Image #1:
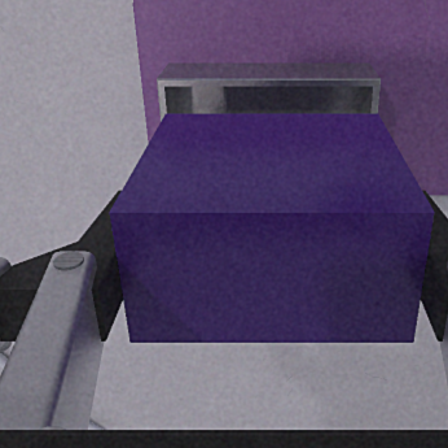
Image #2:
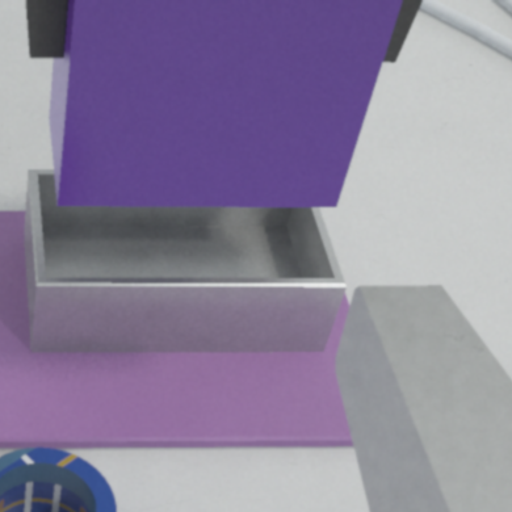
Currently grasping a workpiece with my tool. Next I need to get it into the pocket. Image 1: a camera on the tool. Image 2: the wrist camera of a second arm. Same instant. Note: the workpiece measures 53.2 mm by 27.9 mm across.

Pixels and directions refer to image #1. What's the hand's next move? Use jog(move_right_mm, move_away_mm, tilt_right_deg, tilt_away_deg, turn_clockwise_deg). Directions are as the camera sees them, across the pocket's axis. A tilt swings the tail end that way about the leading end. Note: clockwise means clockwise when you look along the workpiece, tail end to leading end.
jog(-0.9, -0.3, 0, 0, 0)
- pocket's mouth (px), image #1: (268, 141)
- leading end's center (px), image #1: (271, 164)
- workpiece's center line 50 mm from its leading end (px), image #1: (271, 279)
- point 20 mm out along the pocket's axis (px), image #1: (268, 169)
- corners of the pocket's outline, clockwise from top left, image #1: (164, 86), (373, 86), (364, 191), (173, 191)
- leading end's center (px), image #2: (187, 161)
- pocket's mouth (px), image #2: (180, 224)
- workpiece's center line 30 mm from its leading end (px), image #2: (212, 25)
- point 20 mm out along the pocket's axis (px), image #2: (195, 145)
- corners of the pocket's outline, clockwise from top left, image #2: (37, 174), (300, 176), (334, 278), (45, 277)
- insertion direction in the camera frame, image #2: [-0.04, 0.68, 0.73]
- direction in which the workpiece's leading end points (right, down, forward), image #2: [-0.04, 0.68, 0.73]
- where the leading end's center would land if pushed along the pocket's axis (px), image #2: (175, 222)
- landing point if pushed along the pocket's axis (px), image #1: (271, 142)

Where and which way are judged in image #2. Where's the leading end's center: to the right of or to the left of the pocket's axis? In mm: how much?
left, 1 mm

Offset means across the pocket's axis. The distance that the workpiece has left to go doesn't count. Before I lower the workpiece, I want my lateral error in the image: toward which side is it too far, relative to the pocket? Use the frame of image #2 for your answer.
The left.
